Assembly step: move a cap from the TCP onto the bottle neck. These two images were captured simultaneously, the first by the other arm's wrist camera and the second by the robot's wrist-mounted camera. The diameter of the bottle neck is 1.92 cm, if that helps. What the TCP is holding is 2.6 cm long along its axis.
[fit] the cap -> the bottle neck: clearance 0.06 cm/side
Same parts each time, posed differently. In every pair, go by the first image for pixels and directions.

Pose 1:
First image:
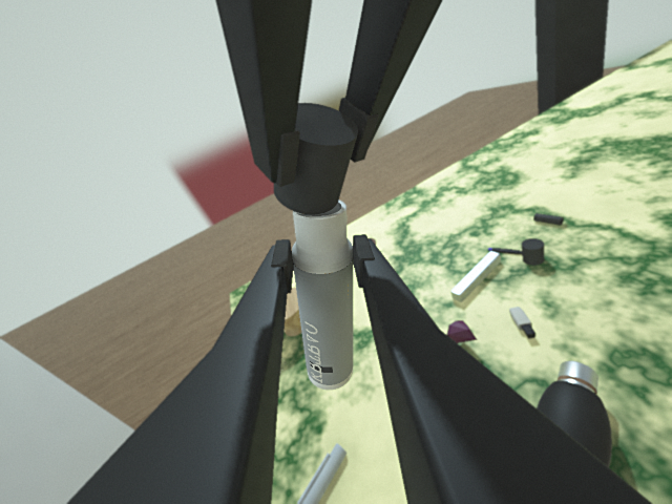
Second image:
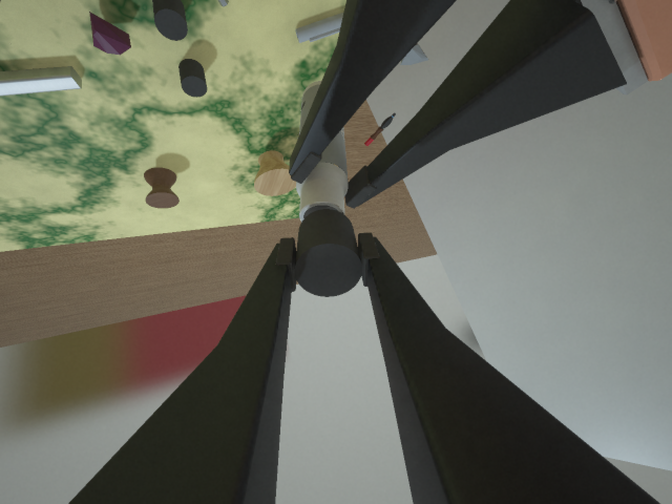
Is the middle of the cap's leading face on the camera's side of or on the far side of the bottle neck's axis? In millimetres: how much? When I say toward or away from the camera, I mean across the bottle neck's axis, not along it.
Far side, 3 mm
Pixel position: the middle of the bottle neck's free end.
(319, 206)
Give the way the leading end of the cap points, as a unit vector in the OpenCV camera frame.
[-0.20, 0.64, 0.74]
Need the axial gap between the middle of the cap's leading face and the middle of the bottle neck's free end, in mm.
5 mm

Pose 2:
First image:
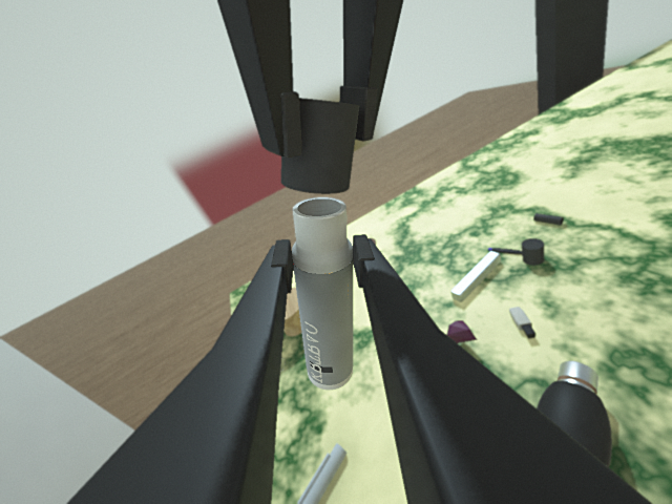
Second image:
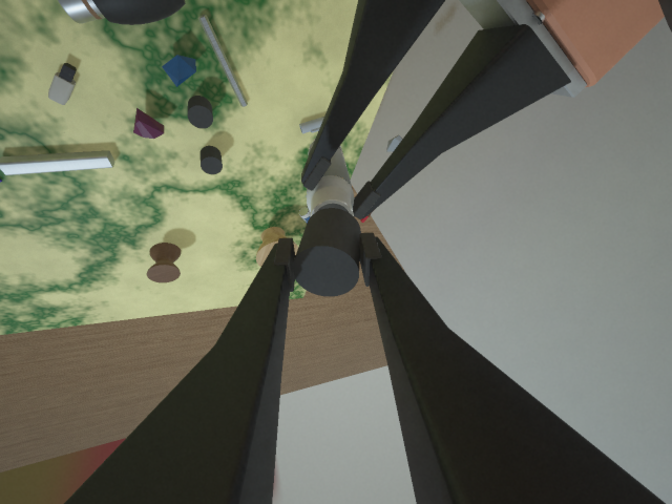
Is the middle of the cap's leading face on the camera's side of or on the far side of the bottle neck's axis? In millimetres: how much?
Far side, 1 mm
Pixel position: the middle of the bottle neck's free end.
(319, 206)
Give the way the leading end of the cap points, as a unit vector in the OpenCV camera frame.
[-0.10, 0.91, 0.41]
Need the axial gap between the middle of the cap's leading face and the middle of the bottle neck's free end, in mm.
8 mm
